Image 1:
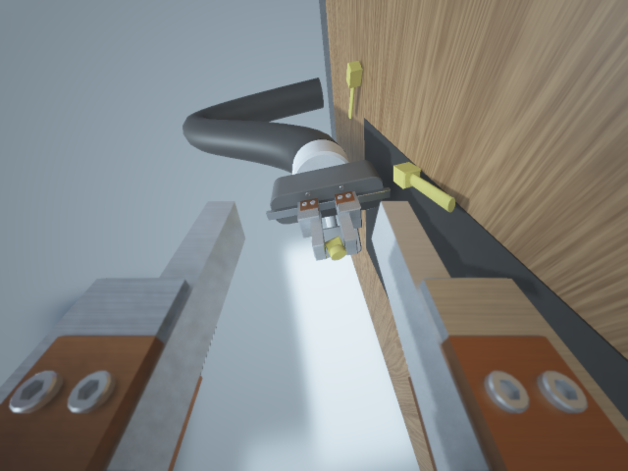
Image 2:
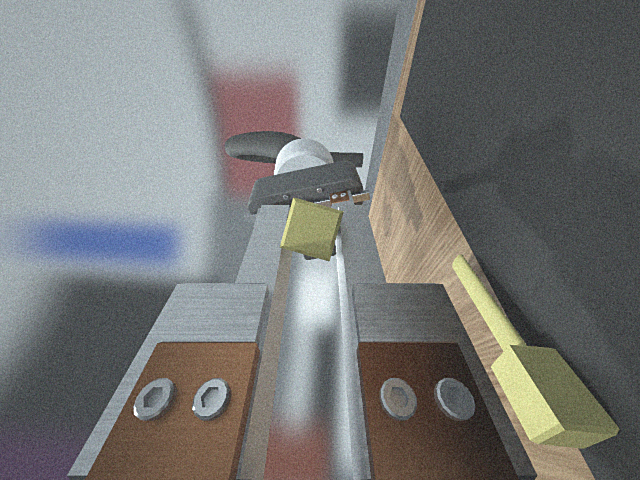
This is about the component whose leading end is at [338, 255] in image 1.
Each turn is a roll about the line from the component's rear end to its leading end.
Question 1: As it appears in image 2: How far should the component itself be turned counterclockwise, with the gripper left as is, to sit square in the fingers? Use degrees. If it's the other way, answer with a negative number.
+16
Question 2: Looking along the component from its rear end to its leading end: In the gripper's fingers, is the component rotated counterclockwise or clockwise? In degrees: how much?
Clockwise, 16 degrees
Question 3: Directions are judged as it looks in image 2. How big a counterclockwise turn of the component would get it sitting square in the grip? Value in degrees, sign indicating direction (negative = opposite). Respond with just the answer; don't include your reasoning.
+16
